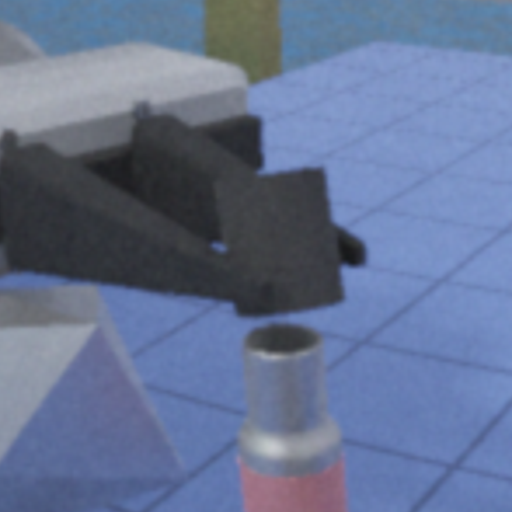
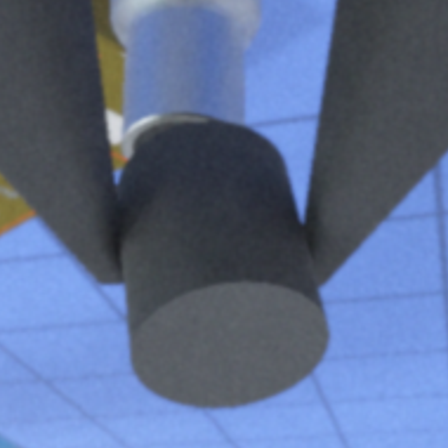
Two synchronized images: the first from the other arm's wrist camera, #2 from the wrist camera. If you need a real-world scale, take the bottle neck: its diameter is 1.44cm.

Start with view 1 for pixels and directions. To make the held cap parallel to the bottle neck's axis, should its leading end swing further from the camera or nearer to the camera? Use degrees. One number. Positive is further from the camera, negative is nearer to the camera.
+18
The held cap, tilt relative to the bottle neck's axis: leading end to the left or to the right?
Right
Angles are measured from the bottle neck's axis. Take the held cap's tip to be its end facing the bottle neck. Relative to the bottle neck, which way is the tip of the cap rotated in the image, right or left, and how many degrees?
Right, 6 degrees
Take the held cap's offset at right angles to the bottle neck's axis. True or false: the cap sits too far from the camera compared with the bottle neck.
True
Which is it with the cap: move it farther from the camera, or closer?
Move it closer to the camera, 1.5 mm.
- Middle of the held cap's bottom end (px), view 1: (291, 308)
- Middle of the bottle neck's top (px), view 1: (282, 338)
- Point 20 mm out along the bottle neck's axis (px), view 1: (276, 230)
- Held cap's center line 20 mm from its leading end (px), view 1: (272, 194)
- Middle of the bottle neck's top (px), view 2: (183, 149)
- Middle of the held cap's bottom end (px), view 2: (202, 187)
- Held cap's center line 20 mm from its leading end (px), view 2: (225, 321)
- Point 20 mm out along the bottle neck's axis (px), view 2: (179, 308)
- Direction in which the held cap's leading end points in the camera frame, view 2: [-0.10, -0.74, 0.67]
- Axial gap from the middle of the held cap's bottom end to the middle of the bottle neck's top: 5.0 mm
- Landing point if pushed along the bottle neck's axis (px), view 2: (203, 150)
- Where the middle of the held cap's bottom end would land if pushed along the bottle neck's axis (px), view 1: (292, 335)
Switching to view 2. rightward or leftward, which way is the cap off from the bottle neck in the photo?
rightward
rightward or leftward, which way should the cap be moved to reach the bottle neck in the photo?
leftward
